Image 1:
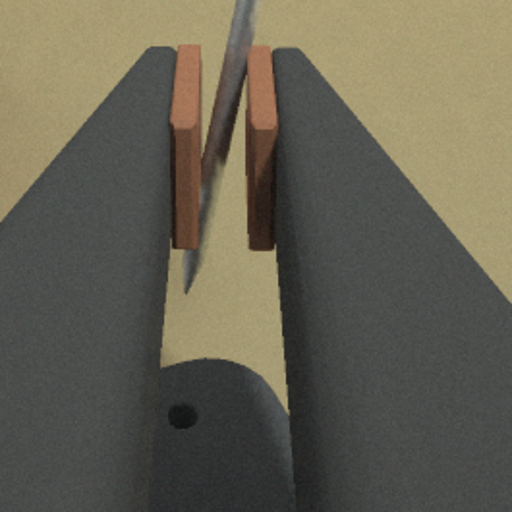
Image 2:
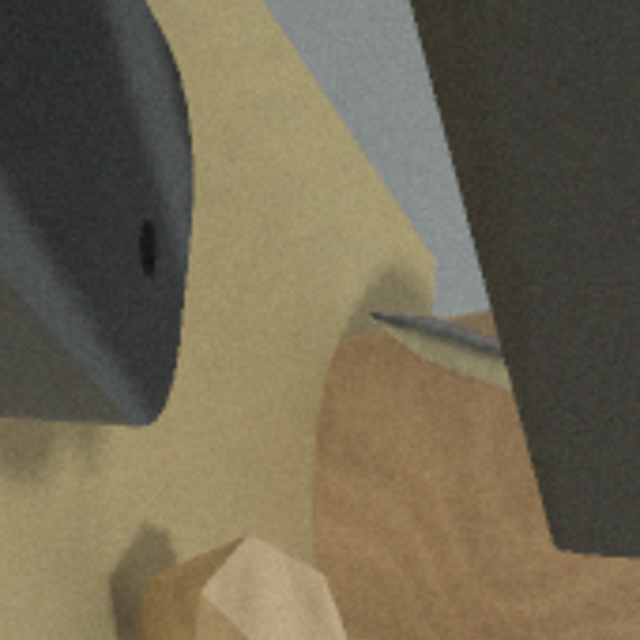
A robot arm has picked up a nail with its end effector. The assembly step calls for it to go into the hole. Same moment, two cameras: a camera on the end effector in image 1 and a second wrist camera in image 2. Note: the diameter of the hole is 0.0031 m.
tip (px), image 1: [185, 293]
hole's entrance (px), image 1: [182, 415]
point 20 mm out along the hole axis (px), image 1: [180, 249]
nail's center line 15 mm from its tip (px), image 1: [215, 154]
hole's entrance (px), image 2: [149, 248]
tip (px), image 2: [370, 315]
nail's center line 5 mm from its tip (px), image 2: [452, 345]
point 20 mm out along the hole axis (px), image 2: [504, 271]
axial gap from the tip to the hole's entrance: 12 mm
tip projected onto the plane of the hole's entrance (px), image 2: [164, 302]
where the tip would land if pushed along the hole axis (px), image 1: [186, 387]

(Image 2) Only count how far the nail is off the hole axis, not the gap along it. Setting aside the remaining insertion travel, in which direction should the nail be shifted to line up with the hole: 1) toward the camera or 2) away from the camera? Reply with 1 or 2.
1

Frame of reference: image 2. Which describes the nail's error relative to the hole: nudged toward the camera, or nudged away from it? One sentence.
It's nudged away from the camera.

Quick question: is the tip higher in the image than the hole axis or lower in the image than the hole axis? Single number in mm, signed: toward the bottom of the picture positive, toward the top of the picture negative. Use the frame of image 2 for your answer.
3

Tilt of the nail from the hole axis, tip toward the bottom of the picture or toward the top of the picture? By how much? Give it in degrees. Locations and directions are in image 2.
16° up

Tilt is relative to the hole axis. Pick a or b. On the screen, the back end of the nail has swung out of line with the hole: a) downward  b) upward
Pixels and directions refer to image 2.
a
